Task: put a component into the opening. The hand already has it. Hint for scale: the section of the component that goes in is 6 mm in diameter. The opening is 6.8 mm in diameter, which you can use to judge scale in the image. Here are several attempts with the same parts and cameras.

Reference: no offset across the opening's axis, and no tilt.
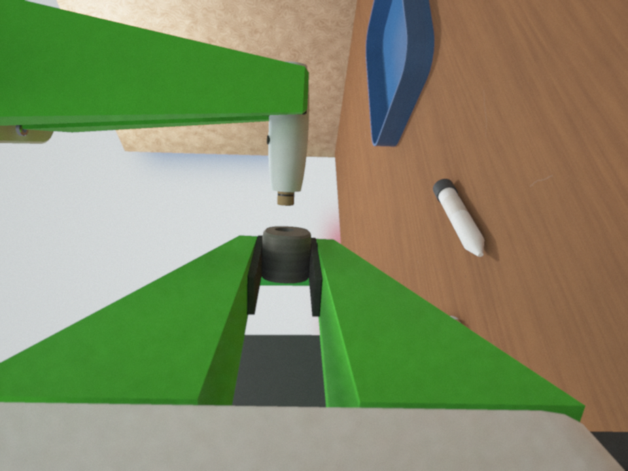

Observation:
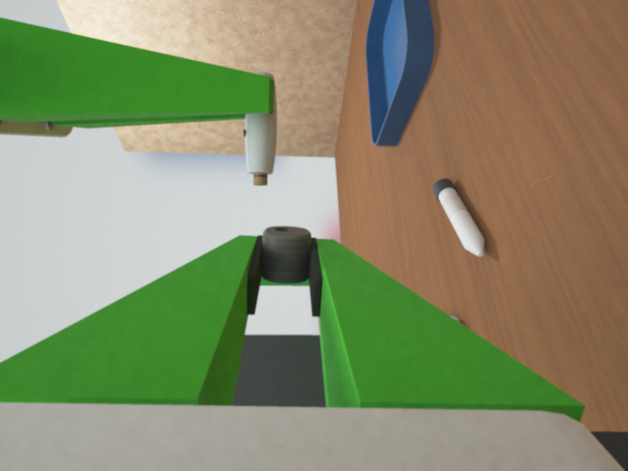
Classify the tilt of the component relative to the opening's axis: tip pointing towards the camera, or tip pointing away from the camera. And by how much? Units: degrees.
10.4° towards

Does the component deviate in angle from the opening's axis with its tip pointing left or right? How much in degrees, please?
1.2° right
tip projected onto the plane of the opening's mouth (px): (259,213)
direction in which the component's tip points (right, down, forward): [-0.02, 1.00, 0.03]

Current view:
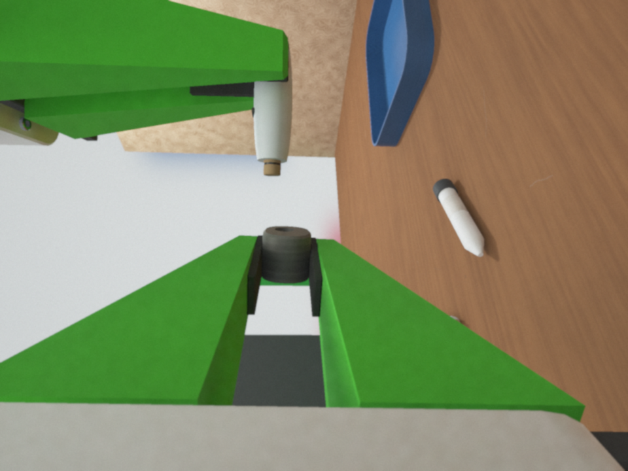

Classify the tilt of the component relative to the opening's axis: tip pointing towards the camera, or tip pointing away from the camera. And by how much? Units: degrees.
12.5° towards

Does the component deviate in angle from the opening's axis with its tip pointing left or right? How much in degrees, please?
1.3° right
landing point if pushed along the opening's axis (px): (270,227)
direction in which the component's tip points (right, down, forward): [-0.02, 1.00, 0.00]

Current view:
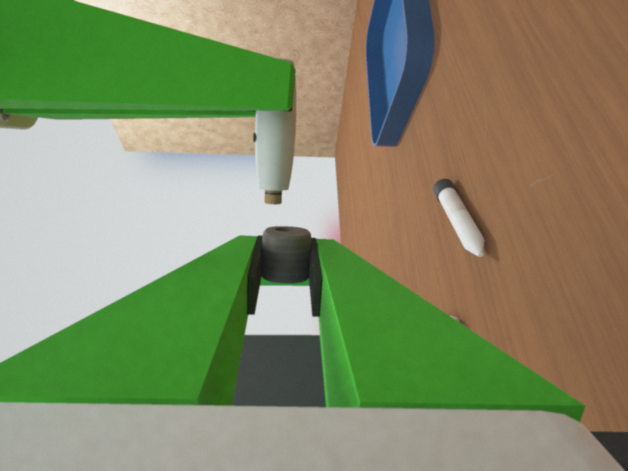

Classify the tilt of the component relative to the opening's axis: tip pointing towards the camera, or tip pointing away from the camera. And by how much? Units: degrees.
0.0°

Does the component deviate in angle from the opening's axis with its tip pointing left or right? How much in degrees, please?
0.0°
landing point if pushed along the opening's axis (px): (272,229)
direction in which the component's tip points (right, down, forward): [-0.06, 0.98, 0.21]

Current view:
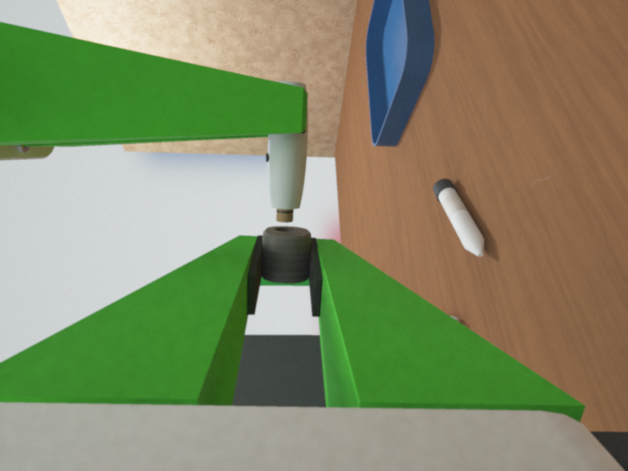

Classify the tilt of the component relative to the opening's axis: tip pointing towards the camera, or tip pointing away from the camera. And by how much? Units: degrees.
0.0°

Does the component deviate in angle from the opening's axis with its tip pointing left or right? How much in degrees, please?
0.0°
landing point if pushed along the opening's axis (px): (284,229)
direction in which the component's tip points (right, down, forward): [-0.06, 0.98, 0.21]

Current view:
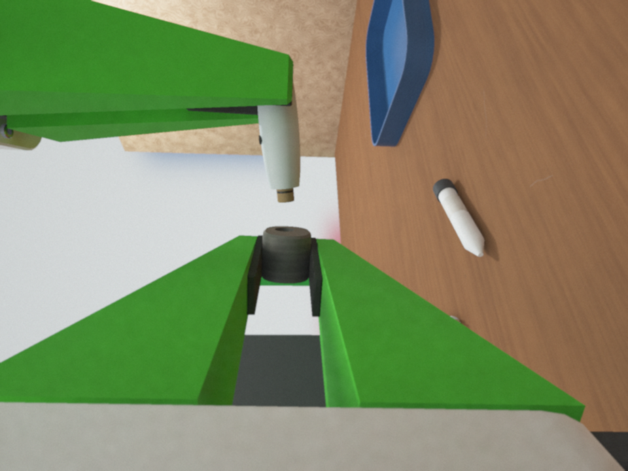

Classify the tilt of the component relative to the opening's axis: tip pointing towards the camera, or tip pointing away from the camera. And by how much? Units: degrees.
1.1° away

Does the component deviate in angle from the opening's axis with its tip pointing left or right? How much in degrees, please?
7.7° right
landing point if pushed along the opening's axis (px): (284,228)
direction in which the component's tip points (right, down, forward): [0.08, 0.97, 0.24]

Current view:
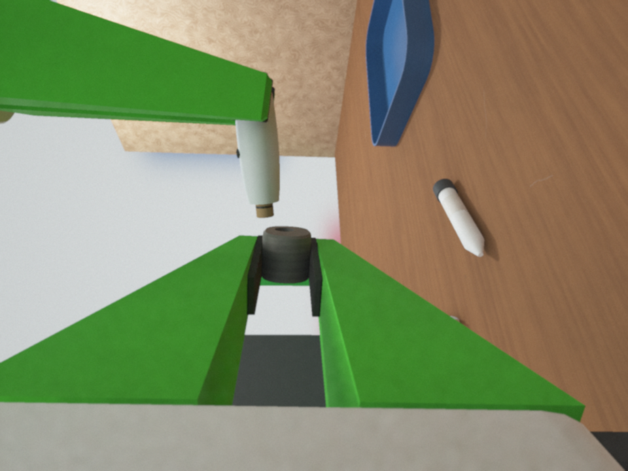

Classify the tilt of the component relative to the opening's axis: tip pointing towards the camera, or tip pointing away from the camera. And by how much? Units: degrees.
0.8° away

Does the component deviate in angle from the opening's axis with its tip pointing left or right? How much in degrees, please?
7.3° right
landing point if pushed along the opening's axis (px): (264,230)
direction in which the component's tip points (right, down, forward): [0.07, 0.97, 0.23]

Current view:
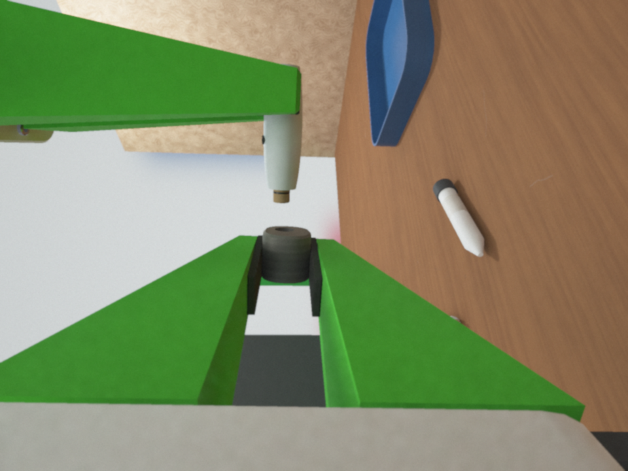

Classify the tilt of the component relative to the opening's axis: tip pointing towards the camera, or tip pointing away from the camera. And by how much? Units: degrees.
2.6° away

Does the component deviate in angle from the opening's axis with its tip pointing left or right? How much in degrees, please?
0.9° right
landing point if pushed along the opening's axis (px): (280,226)
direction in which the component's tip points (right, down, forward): [-0.04, 0.97, 0.25]
